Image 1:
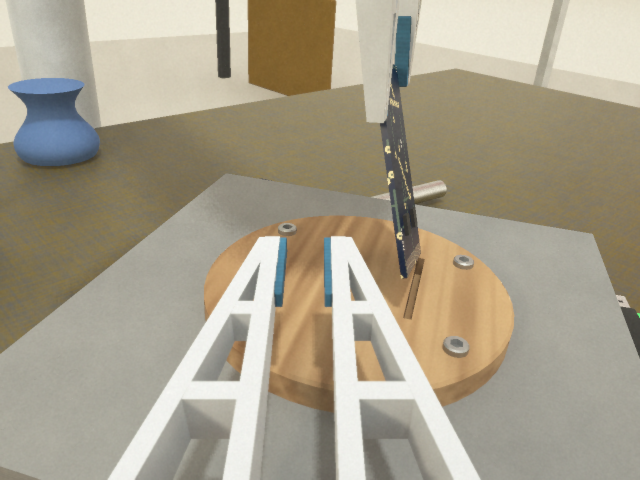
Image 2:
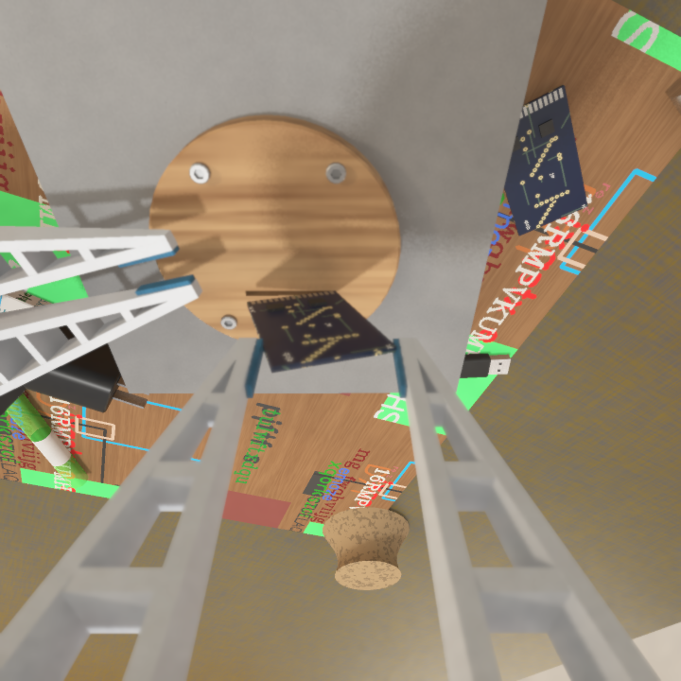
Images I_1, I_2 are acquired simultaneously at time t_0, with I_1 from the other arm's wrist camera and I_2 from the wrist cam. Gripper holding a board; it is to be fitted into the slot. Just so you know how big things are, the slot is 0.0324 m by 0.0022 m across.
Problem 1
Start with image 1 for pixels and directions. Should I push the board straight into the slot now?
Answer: Not yet. Tilt the board's back end 16° right and 18° towards the camera, pivoting on its tip. Shift the board 2 mm right and 1 mm towards the camera. Then guide it straight in.
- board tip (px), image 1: (412, 265)
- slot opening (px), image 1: (414, 285)
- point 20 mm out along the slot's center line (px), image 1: (425, 222)
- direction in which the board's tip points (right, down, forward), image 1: [0.15, 0.98, 0.13]
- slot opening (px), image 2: (289, 293)
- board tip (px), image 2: (292, 297)
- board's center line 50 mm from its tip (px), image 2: (329, 350)
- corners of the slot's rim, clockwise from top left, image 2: (245, 290), (334, 290), (334, 295), (246, 295)
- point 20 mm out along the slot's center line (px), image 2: (284, 326)
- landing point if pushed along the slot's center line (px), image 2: (293, 289)
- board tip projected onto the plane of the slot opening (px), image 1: (409, 282)
